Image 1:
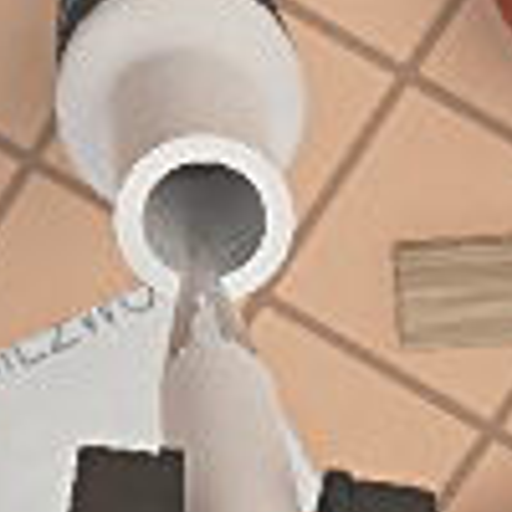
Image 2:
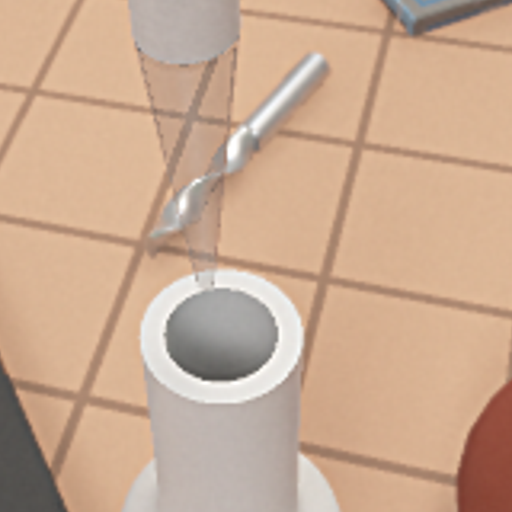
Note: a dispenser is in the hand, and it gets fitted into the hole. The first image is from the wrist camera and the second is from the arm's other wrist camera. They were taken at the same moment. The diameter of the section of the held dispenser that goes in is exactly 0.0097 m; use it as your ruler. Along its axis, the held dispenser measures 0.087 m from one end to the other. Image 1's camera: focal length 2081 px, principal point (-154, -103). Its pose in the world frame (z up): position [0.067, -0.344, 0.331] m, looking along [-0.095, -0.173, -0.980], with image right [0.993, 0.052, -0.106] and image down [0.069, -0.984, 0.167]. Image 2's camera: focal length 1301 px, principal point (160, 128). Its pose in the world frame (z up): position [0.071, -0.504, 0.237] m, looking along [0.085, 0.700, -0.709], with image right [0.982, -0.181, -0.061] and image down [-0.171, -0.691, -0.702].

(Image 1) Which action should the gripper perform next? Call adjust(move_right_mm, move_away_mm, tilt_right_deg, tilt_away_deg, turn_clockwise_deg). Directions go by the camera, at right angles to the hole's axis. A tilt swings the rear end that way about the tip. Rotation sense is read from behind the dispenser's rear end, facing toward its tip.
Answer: adjust(1.4, 0.4, 1, 0, 0)
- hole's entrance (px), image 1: (204, 220)
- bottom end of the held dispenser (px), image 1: (195, 249)
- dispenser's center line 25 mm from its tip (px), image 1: (208, 339)
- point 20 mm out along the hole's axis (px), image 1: (216, 284)
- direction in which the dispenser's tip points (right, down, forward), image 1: [0.12, -0.17, 0.98]
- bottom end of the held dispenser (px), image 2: (205, 284)
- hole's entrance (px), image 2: (221, 333)
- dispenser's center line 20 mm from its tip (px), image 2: (196, 162)
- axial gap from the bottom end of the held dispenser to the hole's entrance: 1.0 cm
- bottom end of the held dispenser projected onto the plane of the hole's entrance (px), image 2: (208, 336)
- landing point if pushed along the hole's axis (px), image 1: (190, 219)
